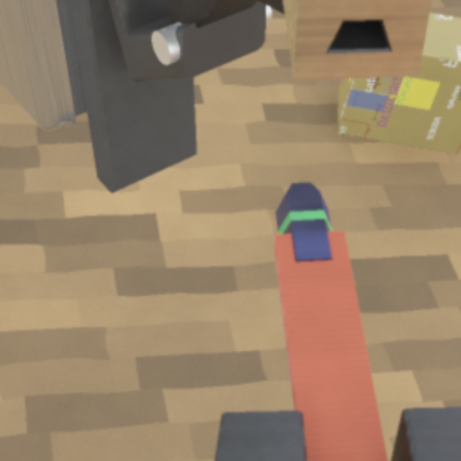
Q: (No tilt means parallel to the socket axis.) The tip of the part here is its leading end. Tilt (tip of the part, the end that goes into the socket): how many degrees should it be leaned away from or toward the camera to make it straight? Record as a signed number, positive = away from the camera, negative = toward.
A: 5°
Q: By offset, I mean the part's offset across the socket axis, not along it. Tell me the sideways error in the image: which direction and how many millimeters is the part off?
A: Left, 7 mm
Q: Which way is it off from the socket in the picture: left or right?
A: Left
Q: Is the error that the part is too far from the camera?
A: Yes
